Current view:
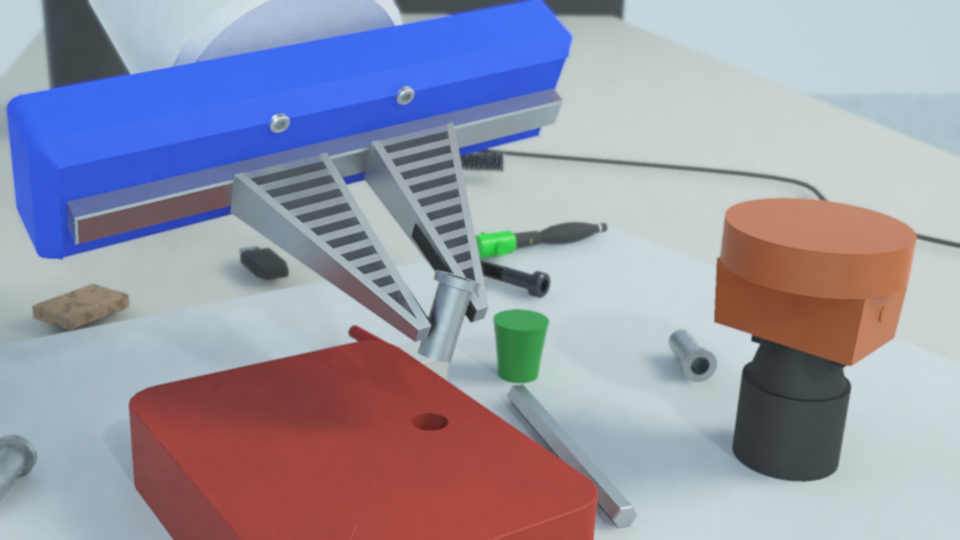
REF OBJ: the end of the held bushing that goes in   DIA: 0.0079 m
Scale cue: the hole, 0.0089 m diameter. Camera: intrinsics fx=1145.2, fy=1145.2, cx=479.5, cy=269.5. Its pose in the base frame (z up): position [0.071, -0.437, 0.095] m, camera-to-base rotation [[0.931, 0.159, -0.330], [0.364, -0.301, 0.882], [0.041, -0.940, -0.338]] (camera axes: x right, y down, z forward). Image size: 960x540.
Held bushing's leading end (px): [434, 357]
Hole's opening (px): [429, 421]
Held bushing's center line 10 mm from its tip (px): [446, 315]
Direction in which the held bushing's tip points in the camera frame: [-0.29, 0.95, 0.07]
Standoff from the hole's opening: 0.0174 m
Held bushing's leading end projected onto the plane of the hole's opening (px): [432, 425]
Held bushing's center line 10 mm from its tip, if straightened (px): [435, 316]

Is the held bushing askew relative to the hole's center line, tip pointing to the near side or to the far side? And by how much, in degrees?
Near side, 15°

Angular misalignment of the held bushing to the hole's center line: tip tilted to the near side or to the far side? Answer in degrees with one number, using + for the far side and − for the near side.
-15

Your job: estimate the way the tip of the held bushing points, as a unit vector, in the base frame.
[-0.14, -0.33, -0.93]

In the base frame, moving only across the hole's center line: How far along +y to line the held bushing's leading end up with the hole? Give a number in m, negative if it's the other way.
0.0015

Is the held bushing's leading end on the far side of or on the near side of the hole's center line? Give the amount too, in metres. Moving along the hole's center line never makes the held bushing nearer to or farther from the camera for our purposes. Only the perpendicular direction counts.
Near side, 0.0018 m

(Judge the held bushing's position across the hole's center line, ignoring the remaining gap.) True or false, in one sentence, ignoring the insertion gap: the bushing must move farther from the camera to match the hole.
True, it must move farther from the camera.

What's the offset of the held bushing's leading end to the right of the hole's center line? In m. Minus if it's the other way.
0.0006

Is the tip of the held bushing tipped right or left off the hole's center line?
Left
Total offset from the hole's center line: 0.0019 m
